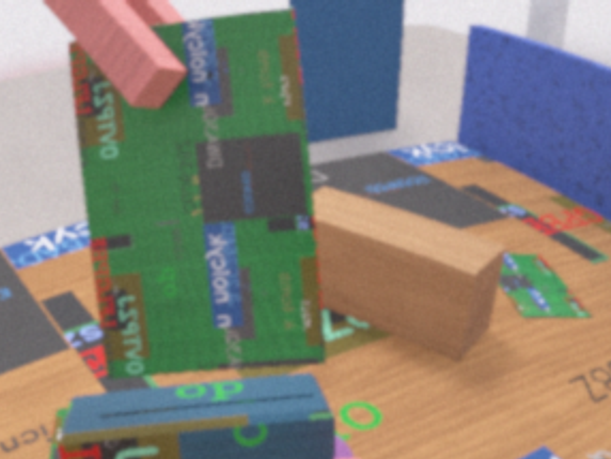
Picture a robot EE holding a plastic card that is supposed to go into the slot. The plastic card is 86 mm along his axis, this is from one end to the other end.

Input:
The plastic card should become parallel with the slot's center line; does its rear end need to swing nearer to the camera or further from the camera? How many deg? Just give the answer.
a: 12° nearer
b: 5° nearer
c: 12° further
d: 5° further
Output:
a
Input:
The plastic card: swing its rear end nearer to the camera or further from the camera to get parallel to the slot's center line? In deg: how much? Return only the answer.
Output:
Nearer, 12°
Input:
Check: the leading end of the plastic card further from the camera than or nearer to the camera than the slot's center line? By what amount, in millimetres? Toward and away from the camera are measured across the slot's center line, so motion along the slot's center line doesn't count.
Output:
Nearer, 4 mm
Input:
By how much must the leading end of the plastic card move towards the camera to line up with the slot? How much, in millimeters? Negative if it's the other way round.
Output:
-4
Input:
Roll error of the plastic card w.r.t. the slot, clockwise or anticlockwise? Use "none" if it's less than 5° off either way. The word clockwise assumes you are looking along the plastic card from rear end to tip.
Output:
Clockwise
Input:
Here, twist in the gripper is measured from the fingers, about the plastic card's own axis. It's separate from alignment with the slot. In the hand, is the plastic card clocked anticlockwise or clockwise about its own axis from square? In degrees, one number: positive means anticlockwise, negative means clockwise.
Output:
+29
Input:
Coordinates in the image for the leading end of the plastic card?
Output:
(214, 370)
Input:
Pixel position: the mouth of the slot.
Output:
(206, 405)
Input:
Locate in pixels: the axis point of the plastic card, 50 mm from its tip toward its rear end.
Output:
(192, 164)
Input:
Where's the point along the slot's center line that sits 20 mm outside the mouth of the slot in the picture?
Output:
(199, 330)
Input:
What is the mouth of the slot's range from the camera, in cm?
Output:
18.3 cm
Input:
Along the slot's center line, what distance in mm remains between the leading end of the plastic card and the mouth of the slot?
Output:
11 mm
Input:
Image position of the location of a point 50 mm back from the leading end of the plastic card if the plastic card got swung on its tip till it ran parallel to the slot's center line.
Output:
(196, 163)
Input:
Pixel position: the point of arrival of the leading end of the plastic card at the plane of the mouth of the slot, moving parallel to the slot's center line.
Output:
(217, 410)
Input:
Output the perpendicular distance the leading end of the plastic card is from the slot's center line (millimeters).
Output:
5 mm
